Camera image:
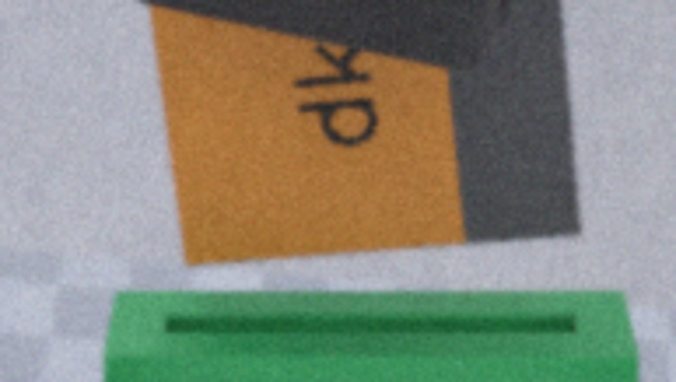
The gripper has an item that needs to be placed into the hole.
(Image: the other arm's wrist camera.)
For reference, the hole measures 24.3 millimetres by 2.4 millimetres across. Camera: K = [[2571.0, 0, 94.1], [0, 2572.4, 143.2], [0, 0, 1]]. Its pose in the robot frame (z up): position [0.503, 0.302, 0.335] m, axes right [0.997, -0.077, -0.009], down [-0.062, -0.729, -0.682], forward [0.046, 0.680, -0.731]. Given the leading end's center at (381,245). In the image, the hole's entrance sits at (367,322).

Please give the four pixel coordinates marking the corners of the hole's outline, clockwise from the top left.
(166,313), (571,314), (575,331), (164,330)
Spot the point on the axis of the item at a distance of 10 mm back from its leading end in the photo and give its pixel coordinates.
(363,91)
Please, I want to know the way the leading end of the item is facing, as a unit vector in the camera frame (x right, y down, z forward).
[0.14, 0.94, 0.32]
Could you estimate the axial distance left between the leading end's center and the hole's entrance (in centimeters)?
0.31
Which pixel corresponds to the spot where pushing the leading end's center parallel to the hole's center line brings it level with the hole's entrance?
(381,292)
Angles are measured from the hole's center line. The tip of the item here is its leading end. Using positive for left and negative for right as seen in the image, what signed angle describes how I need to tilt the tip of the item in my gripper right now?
6°
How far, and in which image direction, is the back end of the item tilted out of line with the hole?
6° to the left
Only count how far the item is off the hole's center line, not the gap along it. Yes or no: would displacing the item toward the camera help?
Yes
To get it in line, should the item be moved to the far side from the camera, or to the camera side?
To the camera side, 4.2 mm.
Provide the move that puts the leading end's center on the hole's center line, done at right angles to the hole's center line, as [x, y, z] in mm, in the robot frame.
[-1.5, -3.6, 1.8]
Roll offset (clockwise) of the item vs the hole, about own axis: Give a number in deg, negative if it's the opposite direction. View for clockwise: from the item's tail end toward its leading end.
2
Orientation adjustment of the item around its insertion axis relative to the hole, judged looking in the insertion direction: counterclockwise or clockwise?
counterclockwise
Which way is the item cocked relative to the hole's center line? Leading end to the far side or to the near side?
Near side
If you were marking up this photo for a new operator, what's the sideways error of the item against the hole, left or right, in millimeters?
Right, 0.8 mm
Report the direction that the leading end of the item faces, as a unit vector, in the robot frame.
[0.10, -0.47, -0.88]
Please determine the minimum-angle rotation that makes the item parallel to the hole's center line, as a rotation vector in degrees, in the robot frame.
[3, 5, -2]
